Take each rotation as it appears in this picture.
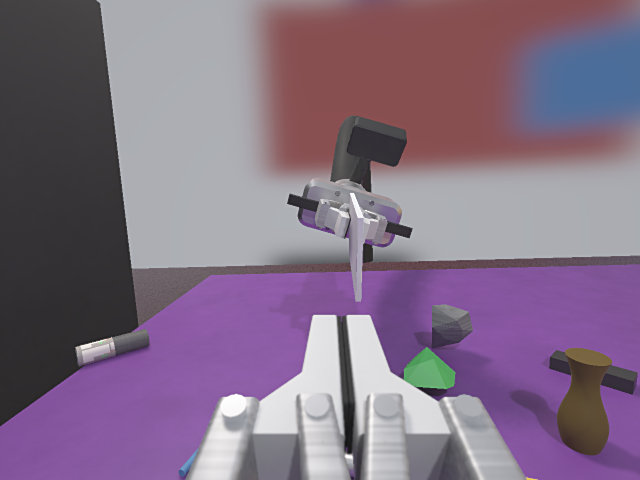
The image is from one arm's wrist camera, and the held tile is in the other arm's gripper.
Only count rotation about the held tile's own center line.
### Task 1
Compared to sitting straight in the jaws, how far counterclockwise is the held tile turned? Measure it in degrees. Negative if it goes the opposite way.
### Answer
16
